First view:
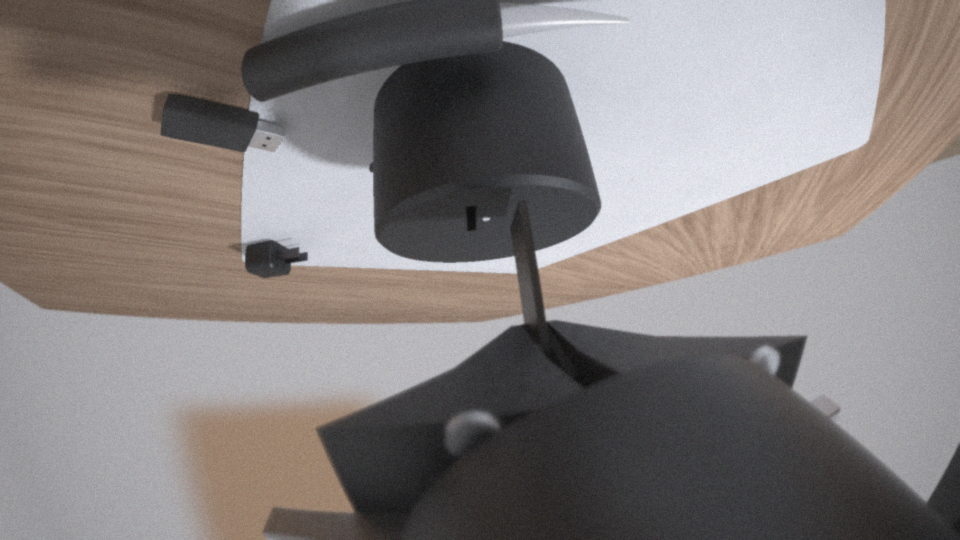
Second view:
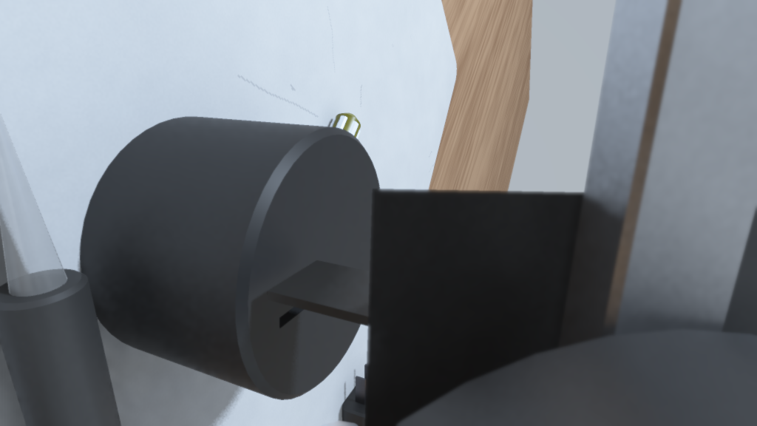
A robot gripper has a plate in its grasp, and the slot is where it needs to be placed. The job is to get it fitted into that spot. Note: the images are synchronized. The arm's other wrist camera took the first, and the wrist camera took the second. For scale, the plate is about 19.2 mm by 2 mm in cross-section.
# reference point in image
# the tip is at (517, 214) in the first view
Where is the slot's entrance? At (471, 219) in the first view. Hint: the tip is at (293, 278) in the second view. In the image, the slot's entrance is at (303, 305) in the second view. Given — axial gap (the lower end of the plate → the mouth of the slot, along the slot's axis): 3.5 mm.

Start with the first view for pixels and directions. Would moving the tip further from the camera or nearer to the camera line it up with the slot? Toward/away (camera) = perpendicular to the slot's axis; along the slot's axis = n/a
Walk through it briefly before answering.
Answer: The first view: tip at (517, 214), slot at (471, 219)
The second view: tip at (293, 278), slot at (303, 305)
Let g be the gap along the axis, d the offset away from the first view's camera, and s the offset to the right in the first view
s ≈ 12.7 mm
In the first view it looks 0.2 mm out along the axis: 0.93 g + 0.36 d - 0.02 s = 0.2
In the second view it looks -5.1 mm across the axis (down is positive): -0.62 d - 0.78 s = -5.1
Solving: g = 3.5 mm, d = -7.8 mm
Answer: further

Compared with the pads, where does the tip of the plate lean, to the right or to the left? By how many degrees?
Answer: 0°

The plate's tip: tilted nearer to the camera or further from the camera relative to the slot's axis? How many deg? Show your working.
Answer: If it were straight, the plate would be seen about 69° from end-on
It's seen about 69° from end-on
Its rear end leans 69 - 69 = 0°
Answer: 0°

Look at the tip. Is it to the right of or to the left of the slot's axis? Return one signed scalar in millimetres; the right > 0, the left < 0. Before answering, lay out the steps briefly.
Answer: Tip at (517, 214), slot at (471, 219)
Gap along the axis ≈ 3.5 mm
Pushed straight in, it lands at (515, 202)
Its miss has a component of 45.8 px to the right
Scale that way ≈ 3.62 px/mm
Offset = 45.8 / 3.62 = 12.7 mm
Answer: +12.7

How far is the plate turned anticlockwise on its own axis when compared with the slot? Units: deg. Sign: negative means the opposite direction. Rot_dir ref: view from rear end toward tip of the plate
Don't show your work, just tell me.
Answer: 0
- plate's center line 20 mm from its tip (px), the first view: (529, 289)
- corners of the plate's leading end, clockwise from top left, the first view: (518, 200), (526, 199), (516, 226), (509, 227)
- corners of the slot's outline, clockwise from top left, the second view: (279, 317), (323, 284), (323, 294), (279, 328)
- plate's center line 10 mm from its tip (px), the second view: (332, 287)
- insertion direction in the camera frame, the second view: [-0.91, -0.14, 0.38]
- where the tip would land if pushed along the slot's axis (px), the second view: (280, 275)

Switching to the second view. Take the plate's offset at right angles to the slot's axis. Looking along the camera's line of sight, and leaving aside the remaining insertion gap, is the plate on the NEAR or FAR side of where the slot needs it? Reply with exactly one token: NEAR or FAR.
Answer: NEAR

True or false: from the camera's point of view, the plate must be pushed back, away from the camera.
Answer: True
